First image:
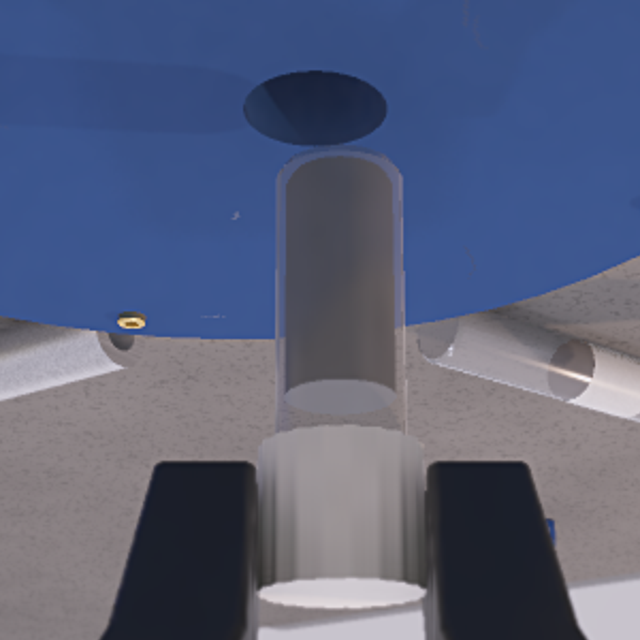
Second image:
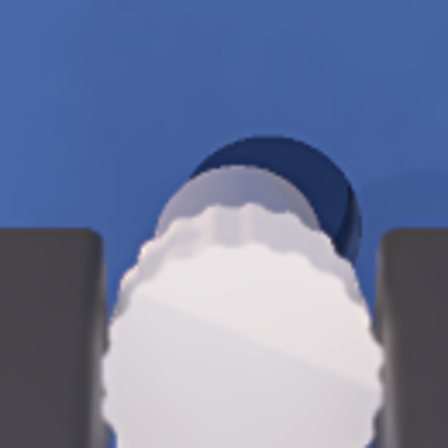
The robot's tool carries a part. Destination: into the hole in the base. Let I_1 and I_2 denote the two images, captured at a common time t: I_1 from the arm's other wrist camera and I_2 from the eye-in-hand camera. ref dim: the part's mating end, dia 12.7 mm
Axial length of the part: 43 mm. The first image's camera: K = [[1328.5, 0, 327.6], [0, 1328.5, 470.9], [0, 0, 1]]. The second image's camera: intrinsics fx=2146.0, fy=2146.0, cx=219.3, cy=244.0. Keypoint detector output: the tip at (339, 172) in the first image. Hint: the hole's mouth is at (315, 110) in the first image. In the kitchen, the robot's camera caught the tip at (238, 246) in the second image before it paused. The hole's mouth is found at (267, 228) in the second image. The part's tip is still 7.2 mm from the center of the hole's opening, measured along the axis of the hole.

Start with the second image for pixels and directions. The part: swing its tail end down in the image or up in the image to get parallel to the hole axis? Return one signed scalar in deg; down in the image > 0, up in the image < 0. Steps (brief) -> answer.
Tip at (238, 246)
30 mm back along its center line: (240, 331)
If it were straight, that would be at (241, 332)
The difference has a component of 0.9 px up in the image
At about 15.71 px/mm, that's 0.9 / 15.71 = 0.1 mm
Its tail end leans asin(0.1 / 30) = 0° that way
Answer: 0
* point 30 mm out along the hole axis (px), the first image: (315, 386)
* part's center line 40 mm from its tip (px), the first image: (341, 559)
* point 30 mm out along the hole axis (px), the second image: (277, 306)
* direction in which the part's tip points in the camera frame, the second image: [0.00, -0.17, 0.98]
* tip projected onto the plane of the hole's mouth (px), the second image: (237, 230)
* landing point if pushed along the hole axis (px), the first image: (338, 109)
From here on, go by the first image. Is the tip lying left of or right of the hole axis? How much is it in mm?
right, 2.4 mm
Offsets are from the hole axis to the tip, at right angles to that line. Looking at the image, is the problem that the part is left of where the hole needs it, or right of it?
It's right of it.
